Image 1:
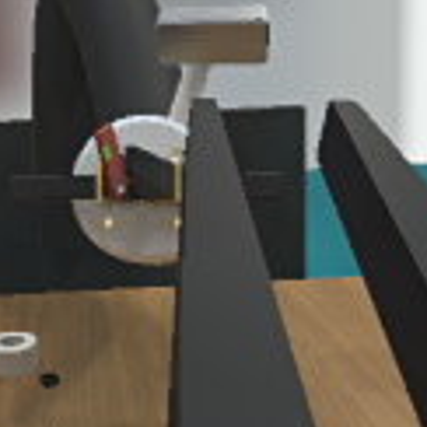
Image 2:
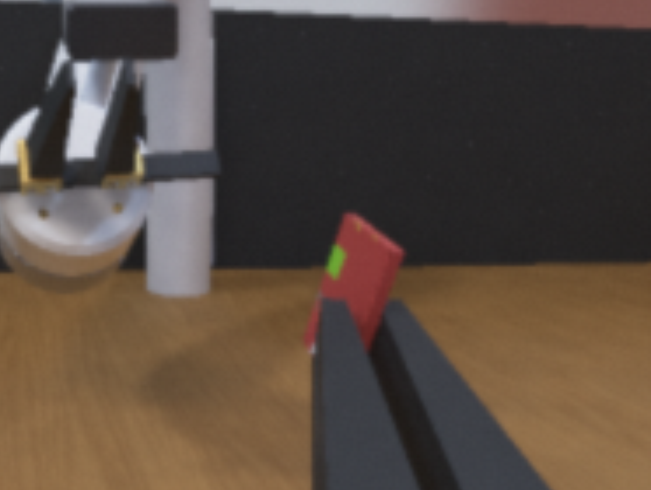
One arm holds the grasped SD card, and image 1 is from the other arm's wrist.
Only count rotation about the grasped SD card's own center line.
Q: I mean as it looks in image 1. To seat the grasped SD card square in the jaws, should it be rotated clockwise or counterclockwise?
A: Clockwise
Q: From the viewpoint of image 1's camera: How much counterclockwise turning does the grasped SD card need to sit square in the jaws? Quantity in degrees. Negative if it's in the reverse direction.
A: -14
